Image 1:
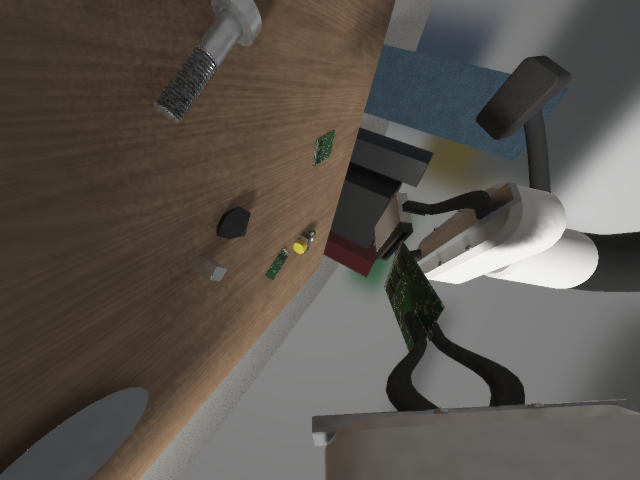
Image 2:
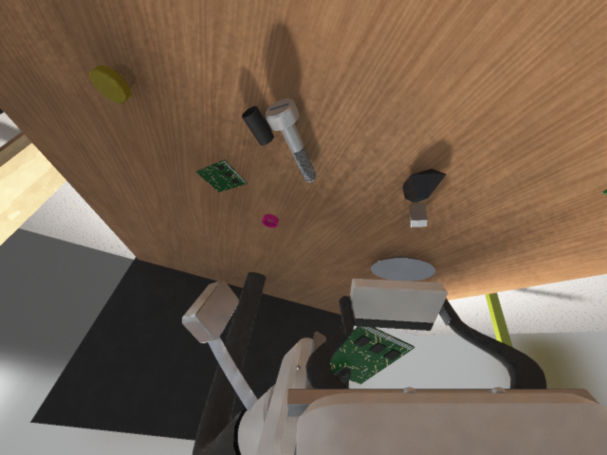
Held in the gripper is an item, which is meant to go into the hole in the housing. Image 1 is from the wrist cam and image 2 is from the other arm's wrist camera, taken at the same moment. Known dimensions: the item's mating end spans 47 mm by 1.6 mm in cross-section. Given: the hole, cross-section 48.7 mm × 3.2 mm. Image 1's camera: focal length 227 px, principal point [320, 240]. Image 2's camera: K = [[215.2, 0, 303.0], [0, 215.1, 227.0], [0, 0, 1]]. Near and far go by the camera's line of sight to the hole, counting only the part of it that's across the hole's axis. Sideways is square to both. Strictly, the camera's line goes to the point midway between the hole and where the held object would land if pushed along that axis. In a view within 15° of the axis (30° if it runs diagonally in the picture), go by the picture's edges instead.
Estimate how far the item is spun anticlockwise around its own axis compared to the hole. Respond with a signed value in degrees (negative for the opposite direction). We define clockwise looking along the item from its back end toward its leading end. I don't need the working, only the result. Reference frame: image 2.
-1

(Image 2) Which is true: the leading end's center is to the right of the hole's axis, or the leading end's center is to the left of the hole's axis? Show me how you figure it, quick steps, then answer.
Leading end at [389, 335], hole at [387, 322]
Gap along the axis ≈ 13.2 mm
Pushed straight in, it lands at [393, 323]
Its miss has a component of 6.2 px to the right
Scale that way ≈ 1.66 px/mm
Offset = 6.2 / 1.66 = 3.7 mm
Answer: right

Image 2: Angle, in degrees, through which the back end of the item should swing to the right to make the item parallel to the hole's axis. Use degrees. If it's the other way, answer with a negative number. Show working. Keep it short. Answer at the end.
Leading end at [389, 335]
30 mm back along its center line: [363, 355]
If it were straight, that would be at [382, 359]
The difference has a component of 19.2 px to the left
At about 1.46 px/mm, that's 19.2 / 1.46 = 13.2 mm
Its back end leans asin(13.2 / 30) = 26° that way, so its leading end points to the right
Answer: 26

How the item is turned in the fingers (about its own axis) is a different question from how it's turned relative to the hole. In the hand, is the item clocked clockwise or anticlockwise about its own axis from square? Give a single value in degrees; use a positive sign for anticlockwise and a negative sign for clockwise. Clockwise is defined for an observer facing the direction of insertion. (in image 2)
-9
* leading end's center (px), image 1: [392, 264]
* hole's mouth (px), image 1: [392, 247]
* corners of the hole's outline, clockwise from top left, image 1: [403, 232], [408, 233], [384, 259], [380, 258]
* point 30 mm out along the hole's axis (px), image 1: [397, 283]
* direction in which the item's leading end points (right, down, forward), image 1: [-0.03, -0.53, 0.84]
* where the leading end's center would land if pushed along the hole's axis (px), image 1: [391, 249]
